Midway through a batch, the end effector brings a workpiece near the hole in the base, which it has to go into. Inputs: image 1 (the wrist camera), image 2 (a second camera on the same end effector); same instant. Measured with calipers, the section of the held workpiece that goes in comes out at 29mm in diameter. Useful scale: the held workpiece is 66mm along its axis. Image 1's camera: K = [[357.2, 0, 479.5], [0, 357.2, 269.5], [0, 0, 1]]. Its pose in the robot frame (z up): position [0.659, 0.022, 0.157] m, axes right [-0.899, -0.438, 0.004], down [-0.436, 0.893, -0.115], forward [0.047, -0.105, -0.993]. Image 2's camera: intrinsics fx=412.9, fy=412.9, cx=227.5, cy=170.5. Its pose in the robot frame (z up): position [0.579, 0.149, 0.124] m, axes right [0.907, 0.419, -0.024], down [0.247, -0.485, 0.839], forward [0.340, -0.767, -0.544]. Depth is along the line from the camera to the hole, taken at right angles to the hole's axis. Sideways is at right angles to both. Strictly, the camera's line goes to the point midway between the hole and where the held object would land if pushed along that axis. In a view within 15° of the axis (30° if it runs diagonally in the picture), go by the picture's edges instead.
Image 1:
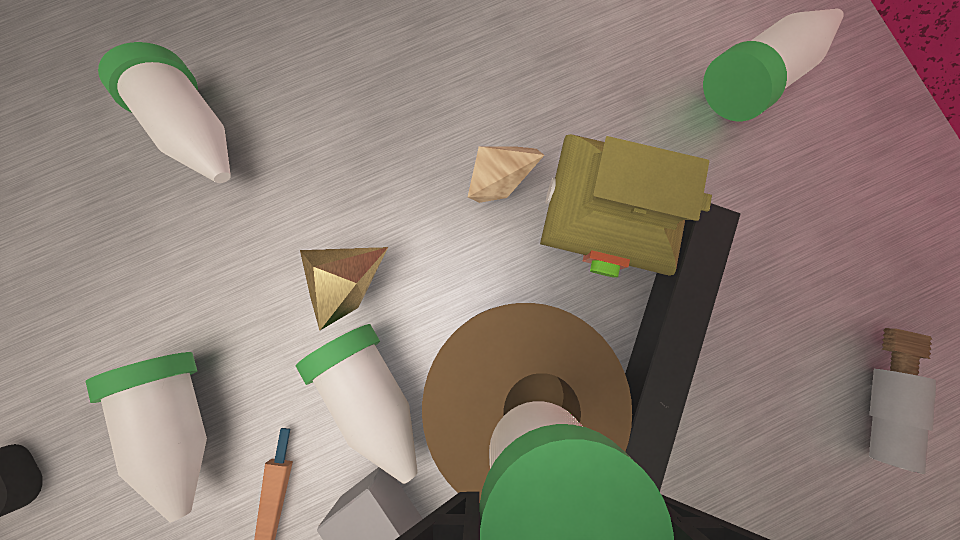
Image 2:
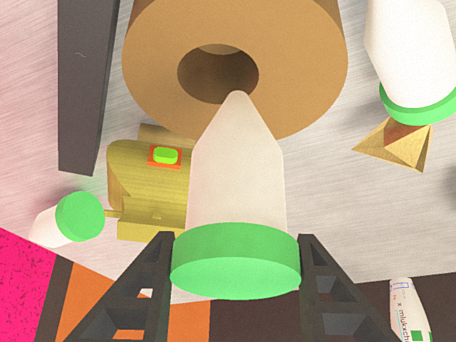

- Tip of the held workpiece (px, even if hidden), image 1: (527, 424)
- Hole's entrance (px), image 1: (542, 412)
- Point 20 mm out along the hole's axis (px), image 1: (552, 429)
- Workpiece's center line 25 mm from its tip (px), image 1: (538, 451)
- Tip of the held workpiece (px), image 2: (238, 97)
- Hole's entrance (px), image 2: (218, 76)
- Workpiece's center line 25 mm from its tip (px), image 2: (237, 155)
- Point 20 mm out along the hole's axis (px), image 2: (215, 118)
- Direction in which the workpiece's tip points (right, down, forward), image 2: [0.02, -0.84, 0.54]
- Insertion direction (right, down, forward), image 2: [0.02, -0.84, 0.54]
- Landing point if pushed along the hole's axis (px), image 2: (238, 74)
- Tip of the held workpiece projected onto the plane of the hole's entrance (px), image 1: (523, 415)
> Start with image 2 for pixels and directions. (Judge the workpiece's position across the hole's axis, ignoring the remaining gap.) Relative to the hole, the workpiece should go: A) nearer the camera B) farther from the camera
B
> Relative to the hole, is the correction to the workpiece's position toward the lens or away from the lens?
Away from the lens
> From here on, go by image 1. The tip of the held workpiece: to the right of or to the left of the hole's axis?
Left
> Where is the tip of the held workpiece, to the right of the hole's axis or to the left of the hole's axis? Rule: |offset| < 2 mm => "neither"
Left
